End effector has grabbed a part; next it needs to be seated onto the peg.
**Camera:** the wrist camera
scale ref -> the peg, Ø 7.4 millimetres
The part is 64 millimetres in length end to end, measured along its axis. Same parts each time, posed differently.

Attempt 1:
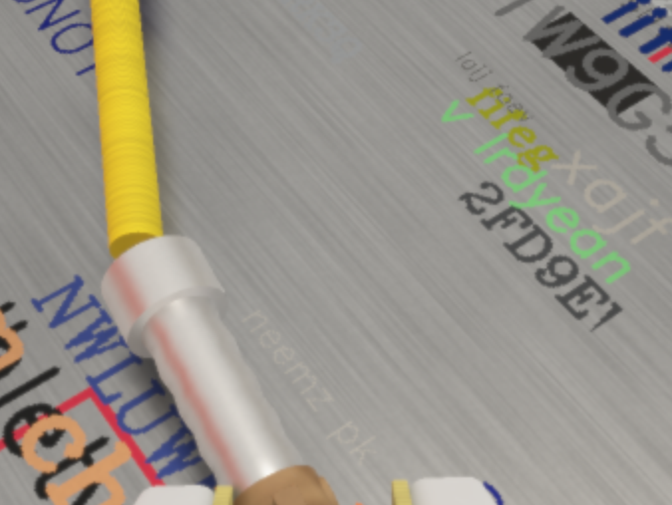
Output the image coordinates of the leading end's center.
x=150, y=270
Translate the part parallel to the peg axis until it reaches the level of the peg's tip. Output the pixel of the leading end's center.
x=148, y=246
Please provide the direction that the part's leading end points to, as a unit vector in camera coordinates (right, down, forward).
[-0.48, -0.73, 0.48]

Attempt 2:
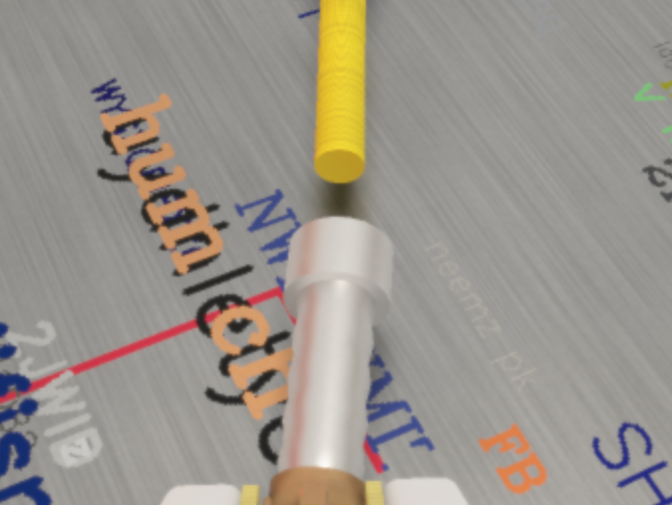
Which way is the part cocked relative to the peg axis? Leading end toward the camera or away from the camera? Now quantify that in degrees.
0°
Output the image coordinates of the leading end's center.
x=341, y=248
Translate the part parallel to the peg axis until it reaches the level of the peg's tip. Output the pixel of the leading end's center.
x=343, y=158
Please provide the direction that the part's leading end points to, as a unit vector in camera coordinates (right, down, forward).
[0.07, -0.80, 0.59]

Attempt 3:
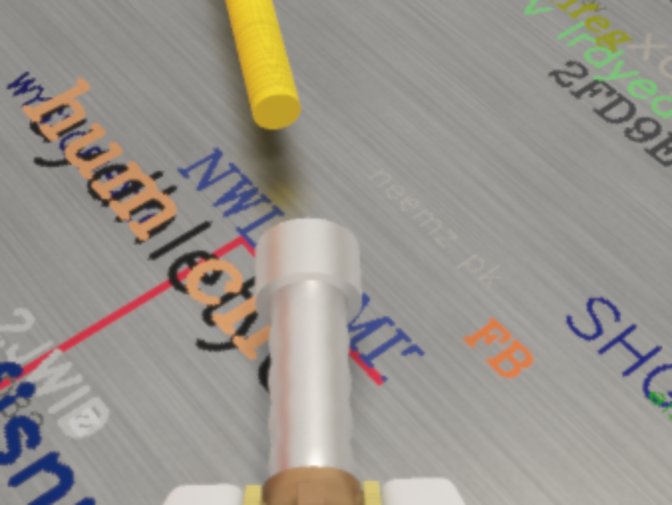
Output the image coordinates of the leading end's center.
x=307, y=249
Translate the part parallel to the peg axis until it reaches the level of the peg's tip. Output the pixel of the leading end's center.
x=271, y=106
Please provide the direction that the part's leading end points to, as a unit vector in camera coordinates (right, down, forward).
[-0.04, -0.80, 0.60]

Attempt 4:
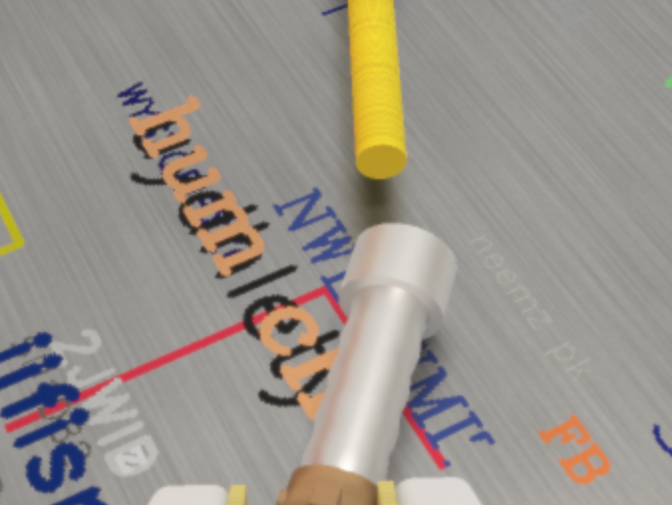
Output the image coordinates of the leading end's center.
x=406, y=255
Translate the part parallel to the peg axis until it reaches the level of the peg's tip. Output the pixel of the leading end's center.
x=399, y=164
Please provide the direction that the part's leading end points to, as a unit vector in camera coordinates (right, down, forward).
[0.25, -0.78, 0.58]

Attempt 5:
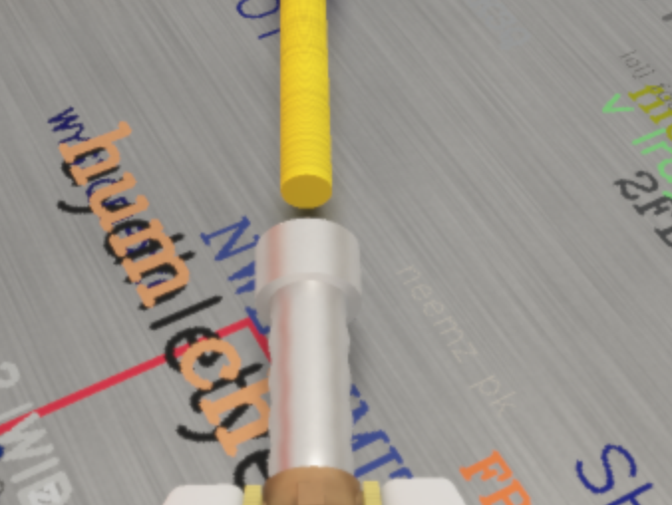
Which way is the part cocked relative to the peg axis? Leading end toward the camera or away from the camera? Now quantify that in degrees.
0°
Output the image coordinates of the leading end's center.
x=307, y=249
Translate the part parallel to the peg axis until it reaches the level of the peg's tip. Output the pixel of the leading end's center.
x=306, y=191
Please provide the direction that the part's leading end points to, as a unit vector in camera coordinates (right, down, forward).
[-0.04, -0.80, 0.60]

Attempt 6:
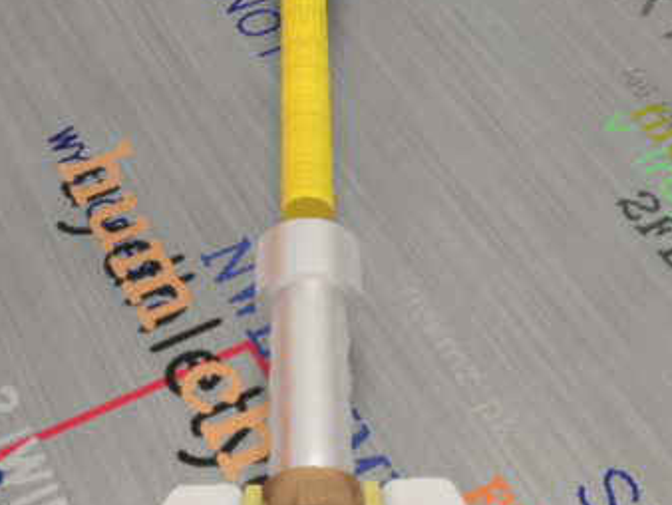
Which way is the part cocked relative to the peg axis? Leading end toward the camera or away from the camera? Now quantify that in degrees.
0°
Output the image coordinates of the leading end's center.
x=307, y=249
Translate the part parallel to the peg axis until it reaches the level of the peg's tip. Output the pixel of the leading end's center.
x=306, y=207
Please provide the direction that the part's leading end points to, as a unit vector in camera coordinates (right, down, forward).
[-0.04, -0.80, 0.60]

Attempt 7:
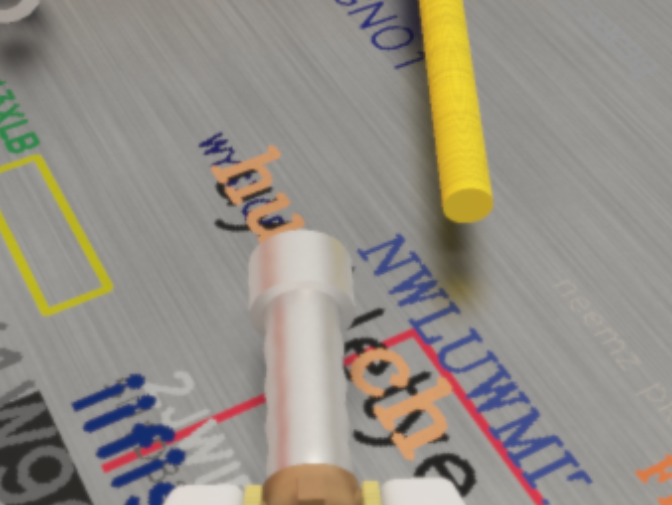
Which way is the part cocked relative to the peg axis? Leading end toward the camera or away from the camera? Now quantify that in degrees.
0°
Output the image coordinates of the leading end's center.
x=299, y=263
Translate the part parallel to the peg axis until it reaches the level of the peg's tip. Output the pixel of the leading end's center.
x=299, y=206
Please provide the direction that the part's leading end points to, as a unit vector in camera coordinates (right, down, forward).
[-0.07, -0.75, 0.66]
